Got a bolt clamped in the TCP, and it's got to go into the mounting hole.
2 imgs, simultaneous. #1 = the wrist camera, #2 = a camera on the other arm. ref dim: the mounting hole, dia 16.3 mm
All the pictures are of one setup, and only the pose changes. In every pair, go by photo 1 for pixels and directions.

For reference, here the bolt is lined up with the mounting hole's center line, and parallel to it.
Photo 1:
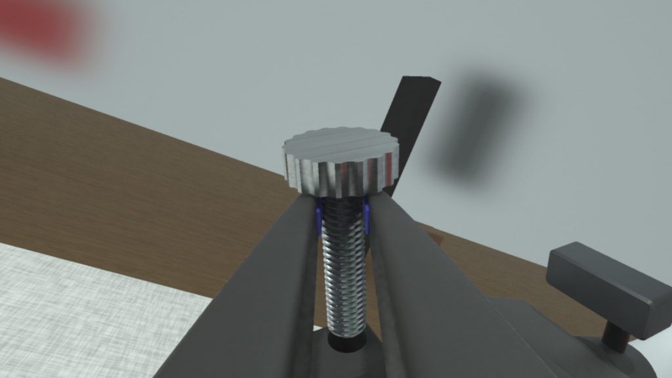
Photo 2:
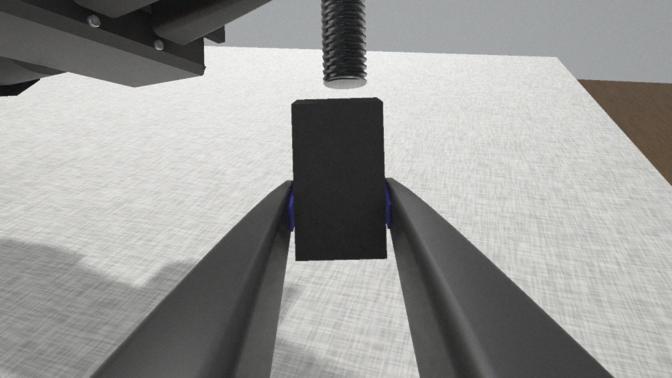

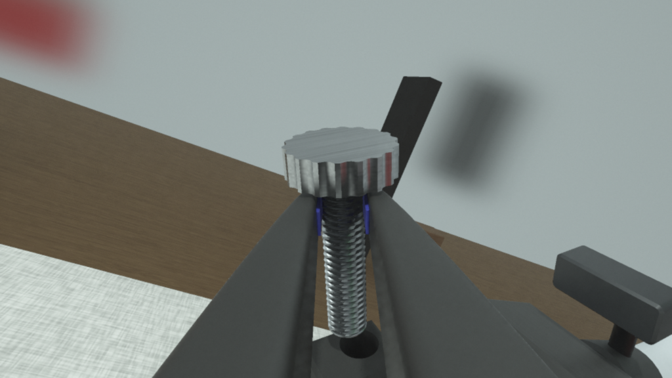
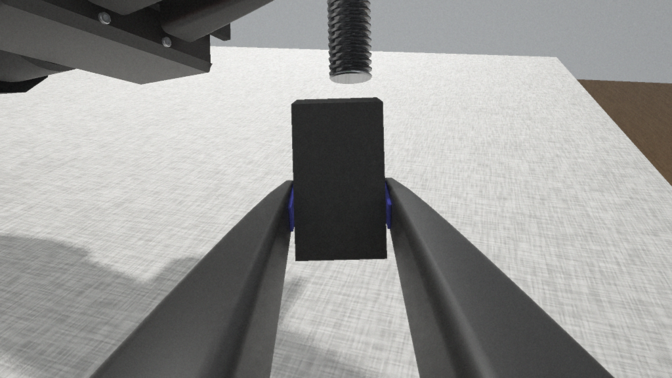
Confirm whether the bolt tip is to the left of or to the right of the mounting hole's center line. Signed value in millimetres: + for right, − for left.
-4.5
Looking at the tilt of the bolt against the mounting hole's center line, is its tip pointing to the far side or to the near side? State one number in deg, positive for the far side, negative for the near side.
0
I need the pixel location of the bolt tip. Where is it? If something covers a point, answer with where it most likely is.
[347, 324]

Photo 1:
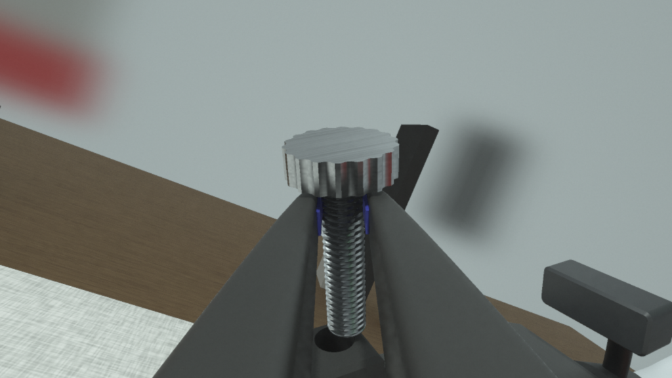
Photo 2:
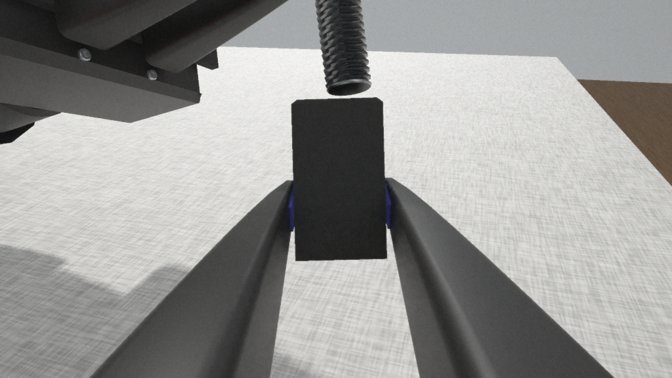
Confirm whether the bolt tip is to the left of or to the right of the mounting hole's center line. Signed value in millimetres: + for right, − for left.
5.0
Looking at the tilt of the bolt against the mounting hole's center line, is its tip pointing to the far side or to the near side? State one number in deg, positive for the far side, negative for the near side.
7
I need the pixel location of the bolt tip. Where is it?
[346, 324]
